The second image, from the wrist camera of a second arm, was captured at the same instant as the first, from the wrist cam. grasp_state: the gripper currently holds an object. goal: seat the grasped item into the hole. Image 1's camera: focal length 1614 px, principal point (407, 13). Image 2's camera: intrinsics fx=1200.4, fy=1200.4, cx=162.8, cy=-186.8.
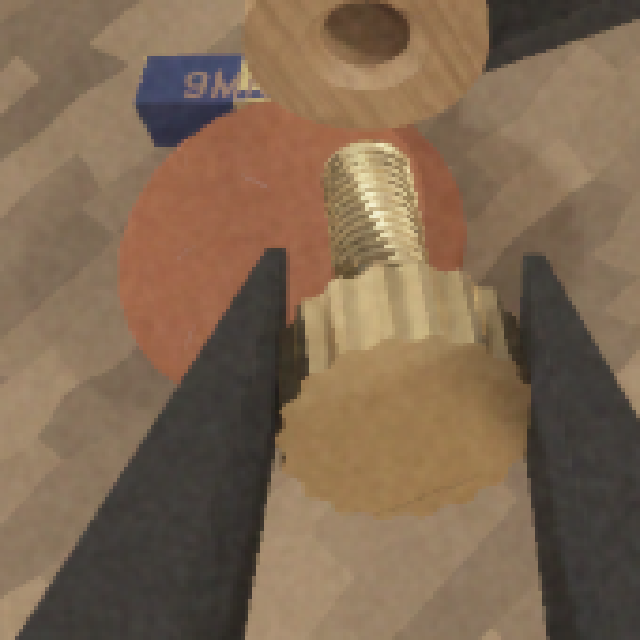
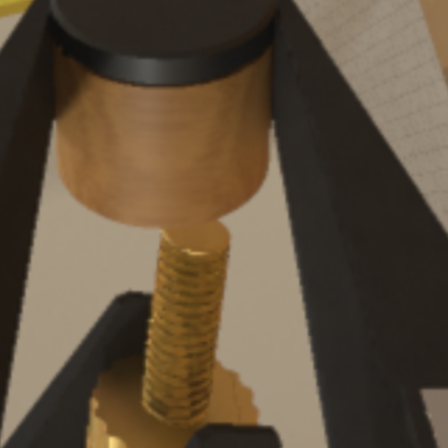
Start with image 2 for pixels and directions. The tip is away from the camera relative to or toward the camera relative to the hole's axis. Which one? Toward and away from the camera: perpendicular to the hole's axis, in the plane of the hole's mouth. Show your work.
Image 2: tip at (196, 230), hole at (163, 154)
Image 1: tip at (365, 174), hole at (365, 46)
Let g be the gap along the axis, d the offset away from image 2's camera, and s the offset to the right in image 2
s ≈ 4.6 mm
In image 2 it looks 10.1 mm out along the axis: 0.79 g - 0.62 d + 0.01 s = 10.1
In image 1 it looks 0.0 mm across the axis (right is positive): -0.89 d + 0.46 s = 0.0
Solving: g = 14.6 mm, d = 2.4 mm
So: away

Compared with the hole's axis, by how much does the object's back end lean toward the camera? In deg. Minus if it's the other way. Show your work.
Tip at (196, 230)
30 mm back along its center line: (173, 417)
If it were straight, that would be at (194, 391)
The difference has a component of 28.8 px toward the camera
At about 5.73 px/mm, that's 28.8 / 5.73 = 5.0 mm
Its back end leans asin(5.0 / 30) = 10° that way, so its tip points away from the camera
So: +10

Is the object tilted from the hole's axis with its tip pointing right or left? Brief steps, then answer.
Tip at (196, 230)
30 mm back along its center line: (173, 417)
If it were straight, that would be at (194, 391)
The difference has a component of 20.4 px left
At about 6.86 px/mm, that's 20.4 / 6.86 = 3.0 mm
Its back end leans asin(3.0 / 30) = 6° that way, so its tip points right
So: right

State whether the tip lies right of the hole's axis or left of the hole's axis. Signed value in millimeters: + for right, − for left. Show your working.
Tip at (196, 230), hole at (163, 154)
Gap along the axis ≈ 14.6 mm
Pushed straight in, it lands at (197, 143)
Its miss has a component of 34.4 px right
Scale that way ≈ 7.54 px/mm
Offset = 34.4 / 7.54 = 4.6 mm
So: +4.6
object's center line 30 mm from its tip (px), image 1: (399, 376)
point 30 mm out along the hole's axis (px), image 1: (365, 256)
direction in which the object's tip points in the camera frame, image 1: [-0.13, -0.55, 0.83]
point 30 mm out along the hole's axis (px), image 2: (162, 328)
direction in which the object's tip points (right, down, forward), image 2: [0.10, -0.97, -0.22]
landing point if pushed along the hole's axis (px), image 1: (365, 78)
